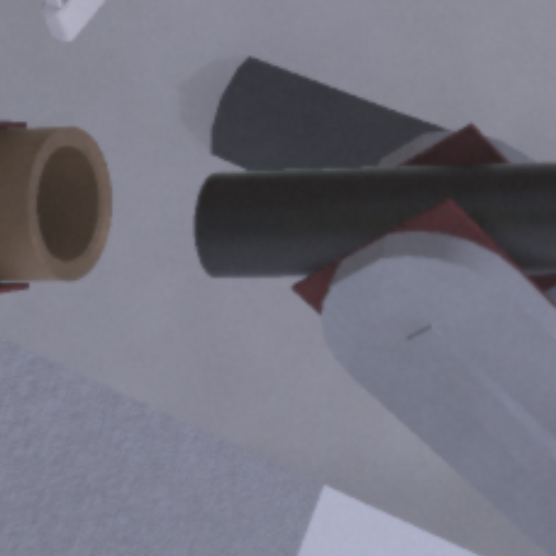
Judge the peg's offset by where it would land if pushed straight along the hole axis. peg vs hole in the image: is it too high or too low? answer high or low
low
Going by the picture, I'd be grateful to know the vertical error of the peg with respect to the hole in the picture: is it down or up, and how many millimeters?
Down, 2 mm
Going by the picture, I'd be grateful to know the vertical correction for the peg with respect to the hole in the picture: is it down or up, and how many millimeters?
Up, 2 mm
